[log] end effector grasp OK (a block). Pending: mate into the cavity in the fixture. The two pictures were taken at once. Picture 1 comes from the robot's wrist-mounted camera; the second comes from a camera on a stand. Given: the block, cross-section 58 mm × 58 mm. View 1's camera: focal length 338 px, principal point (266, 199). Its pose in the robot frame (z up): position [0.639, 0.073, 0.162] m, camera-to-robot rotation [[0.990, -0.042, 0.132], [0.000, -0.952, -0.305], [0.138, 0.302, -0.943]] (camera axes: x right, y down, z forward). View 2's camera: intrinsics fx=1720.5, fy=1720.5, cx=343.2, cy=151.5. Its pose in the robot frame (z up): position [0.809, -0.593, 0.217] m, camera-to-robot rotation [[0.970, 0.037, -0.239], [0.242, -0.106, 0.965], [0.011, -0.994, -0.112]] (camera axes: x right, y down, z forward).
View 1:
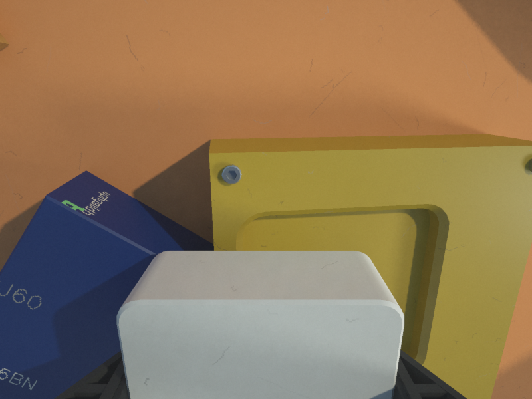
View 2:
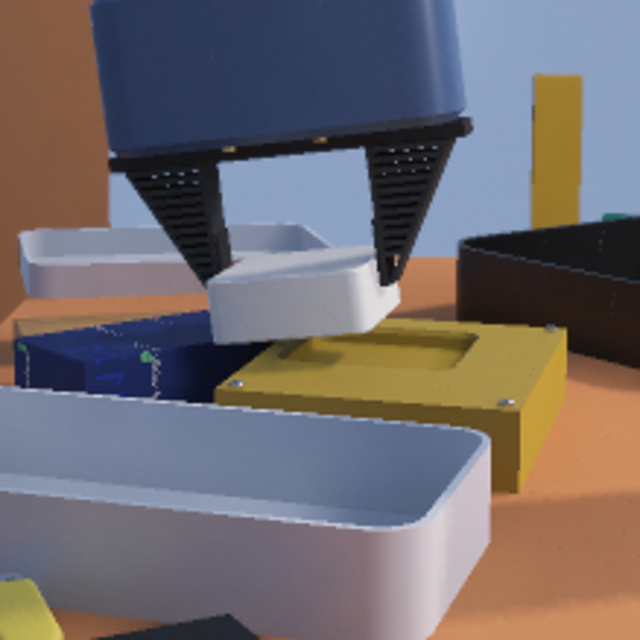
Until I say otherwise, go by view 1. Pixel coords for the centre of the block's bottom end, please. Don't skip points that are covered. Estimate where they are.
(262, 341)
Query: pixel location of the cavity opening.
(341, 305)
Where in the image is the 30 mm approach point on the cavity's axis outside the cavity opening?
(387, 383)
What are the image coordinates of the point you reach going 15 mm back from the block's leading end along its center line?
(261, 385)
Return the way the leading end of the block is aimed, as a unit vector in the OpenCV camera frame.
[0.00, -0.31, 0.95]
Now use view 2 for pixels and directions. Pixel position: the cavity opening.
(381, 345)
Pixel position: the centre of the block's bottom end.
(309, 323)
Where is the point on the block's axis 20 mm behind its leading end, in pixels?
(302, 269)
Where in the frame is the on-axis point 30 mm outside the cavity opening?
(382, 264)
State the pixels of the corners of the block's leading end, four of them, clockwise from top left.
(212, 345), (258, 313), (400, 302), (366, 333)
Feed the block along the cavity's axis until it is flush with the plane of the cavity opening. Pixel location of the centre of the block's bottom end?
(309, 343)
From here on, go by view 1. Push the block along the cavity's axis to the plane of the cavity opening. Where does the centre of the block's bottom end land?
(258, 324)
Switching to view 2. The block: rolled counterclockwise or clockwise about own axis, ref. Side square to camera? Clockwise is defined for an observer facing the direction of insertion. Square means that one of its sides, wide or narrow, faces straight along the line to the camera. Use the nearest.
clockwise
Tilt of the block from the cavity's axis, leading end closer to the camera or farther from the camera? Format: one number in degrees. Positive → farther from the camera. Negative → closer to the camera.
-2
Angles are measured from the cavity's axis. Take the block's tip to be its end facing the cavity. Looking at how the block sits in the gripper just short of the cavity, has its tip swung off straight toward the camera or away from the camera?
Its tip has swung 2° toward the camera.
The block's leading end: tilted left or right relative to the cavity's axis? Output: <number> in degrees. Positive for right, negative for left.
8
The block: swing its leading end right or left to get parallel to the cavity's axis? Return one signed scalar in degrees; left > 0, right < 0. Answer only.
8
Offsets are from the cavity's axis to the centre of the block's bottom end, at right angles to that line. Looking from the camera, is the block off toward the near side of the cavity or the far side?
Far side
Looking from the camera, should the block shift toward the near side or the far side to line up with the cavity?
Near side
